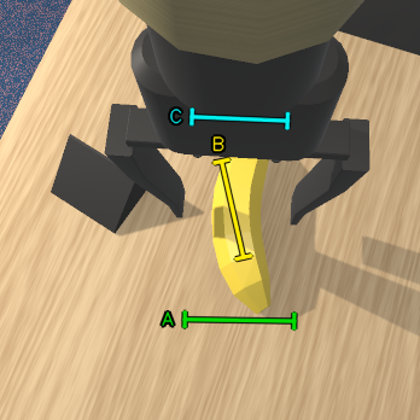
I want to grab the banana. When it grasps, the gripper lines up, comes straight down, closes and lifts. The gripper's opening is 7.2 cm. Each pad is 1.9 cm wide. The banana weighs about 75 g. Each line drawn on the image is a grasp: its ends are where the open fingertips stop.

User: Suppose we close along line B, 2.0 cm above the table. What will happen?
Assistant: A finger hits the banana on the way in.
